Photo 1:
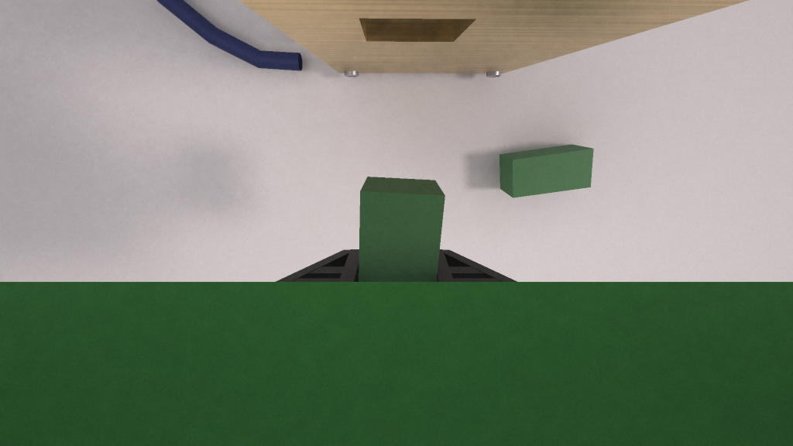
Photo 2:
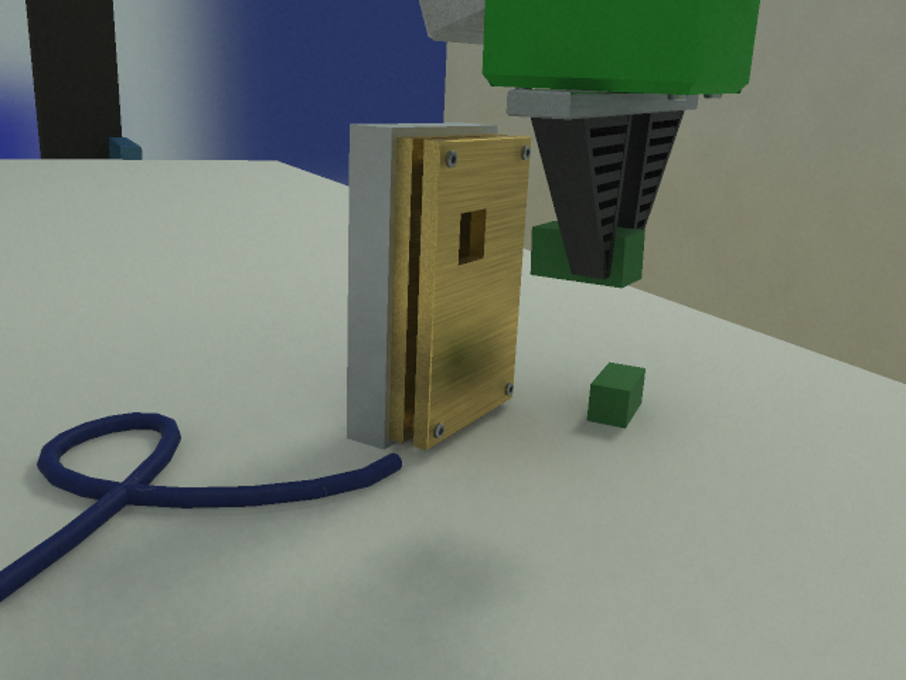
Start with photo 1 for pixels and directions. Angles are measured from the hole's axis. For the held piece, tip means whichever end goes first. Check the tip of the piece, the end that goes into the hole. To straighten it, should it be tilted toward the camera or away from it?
Toward the camera

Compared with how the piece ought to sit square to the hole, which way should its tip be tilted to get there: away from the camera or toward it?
Toward it

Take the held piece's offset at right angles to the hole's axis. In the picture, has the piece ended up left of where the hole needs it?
Yes

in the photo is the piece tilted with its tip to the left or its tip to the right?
right
